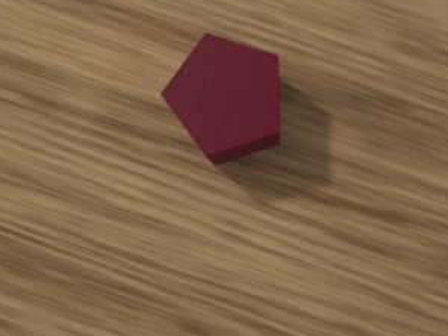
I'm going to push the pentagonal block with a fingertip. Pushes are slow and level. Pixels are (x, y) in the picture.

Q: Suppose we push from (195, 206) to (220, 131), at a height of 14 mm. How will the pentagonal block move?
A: It slides along with almost no turn.
